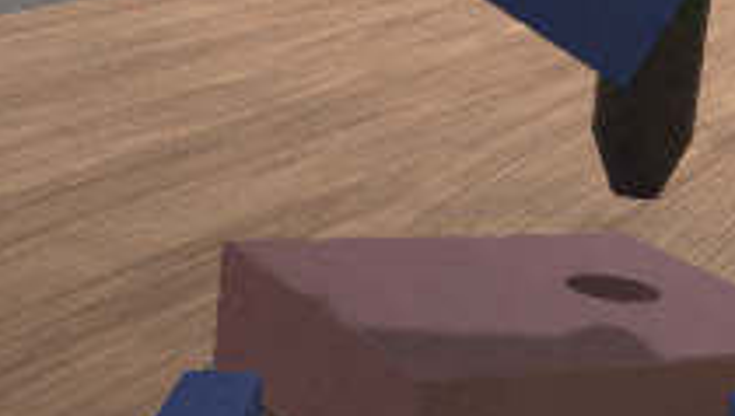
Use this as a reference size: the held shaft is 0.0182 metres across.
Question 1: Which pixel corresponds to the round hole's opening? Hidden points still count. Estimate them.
(613, 288)
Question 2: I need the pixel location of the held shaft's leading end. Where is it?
(635, 192)
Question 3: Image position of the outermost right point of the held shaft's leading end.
(659, 195)
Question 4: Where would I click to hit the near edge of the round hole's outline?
(611, 301)
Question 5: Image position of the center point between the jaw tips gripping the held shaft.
(664, 25)
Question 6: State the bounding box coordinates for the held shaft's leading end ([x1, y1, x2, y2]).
[610, 185, 659, 199]
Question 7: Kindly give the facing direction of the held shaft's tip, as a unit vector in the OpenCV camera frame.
[-0.09, 0.92, 0.37]
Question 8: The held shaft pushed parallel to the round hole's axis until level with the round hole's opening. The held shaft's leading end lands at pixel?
(618, 301)
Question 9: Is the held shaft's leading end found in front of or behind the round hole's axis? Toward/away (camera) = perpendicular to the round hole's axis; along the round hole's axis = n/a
In front
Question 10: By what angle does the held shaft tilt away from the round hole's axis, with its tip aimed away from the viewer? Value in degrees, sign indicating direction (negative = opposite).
+3
